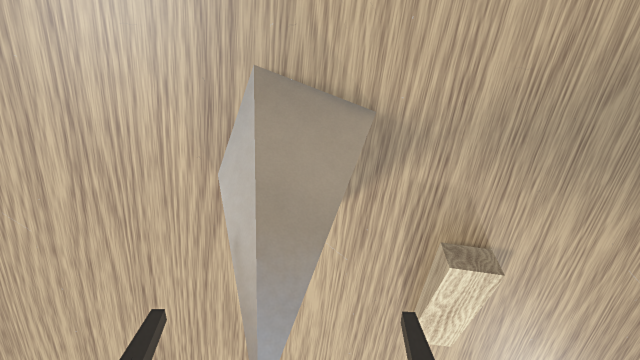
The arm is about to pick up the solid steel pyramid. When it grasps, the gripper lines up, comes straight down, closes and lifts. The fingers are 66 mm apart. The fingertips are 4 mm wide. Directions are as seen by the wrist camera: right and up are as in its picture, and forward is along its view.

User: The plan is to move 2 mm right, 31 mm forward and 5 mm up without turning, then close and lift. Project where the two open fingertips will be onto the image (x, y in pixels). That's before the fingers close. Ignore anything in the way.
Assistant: (200, 273) and (390, 275)

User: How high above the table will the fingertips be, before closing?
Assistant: 73 mm

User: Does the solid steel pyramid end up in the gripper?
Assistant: No.
